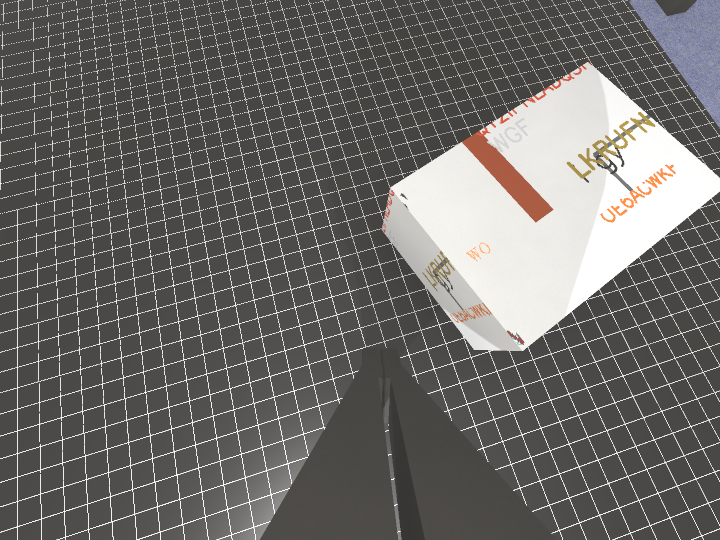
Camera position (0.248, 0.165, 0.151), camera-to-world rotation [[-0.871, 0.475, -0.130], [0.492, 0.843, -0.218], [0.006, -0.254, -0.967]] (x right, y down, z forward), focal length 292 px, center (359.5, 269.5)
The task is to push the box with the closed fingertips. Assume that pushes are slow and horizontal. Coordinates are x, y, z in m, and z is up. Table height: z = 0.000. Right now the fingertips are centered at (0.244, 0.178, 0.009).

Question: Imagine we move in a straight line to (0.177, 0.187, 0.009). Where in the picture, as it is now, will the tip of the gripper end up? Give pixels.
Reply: (507, 312)

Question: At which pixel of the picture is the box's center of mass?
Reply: (529, 210)

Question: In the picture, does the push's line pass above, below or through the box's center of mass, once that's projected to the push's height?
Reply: Below it

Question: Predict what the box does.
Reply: It slides, and turns counterclockwise by about 20° (seen from above).

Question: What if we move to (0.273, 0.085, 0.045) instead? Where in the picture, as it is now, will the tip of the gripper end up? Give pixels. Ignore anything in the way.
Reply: (206, 199)

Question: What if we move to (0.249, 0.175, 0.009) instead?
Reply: (368, 366)
